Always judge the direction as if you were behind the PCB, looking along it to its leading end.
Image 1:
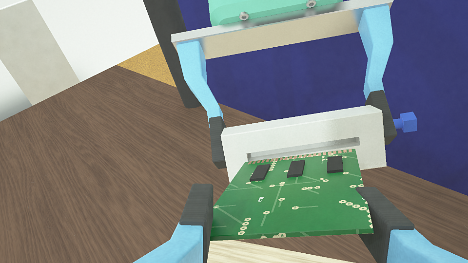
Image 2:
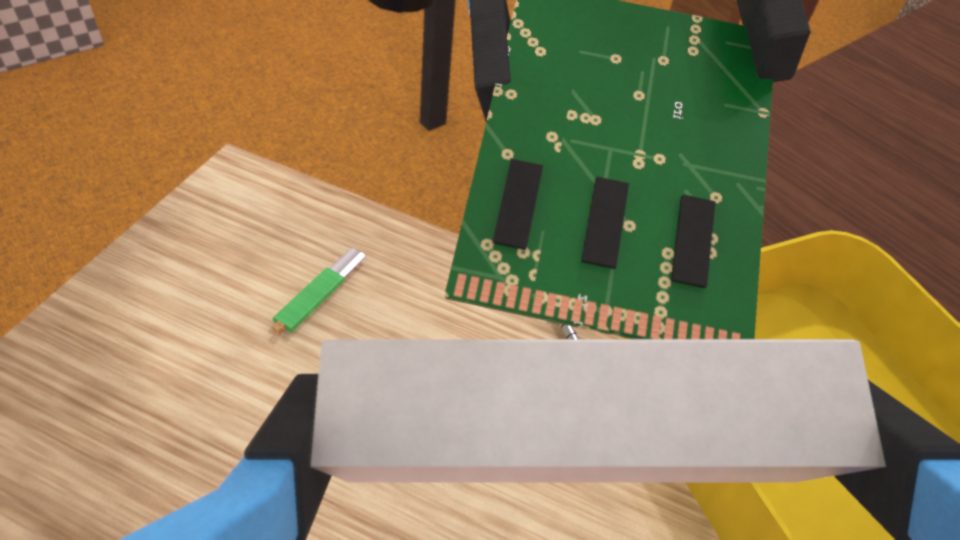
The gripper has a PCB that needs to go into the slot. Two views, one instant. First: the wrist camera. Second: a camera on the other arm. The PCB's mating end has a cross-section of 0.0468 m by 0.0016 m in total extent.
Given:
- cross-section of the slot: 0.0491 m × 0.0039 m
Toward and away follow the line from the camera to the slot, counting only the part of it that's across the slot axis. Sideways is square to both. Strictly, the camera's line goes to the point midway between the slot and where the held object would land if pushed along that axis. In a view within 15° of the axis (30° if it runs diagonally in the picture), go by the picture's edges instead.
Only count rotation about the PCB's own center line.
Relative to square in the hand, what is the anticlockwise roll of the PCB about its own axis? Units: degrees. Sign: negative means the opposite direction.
13.7
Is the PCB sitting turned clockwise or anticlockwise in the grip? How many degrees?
13.7 degrees anticlockwise
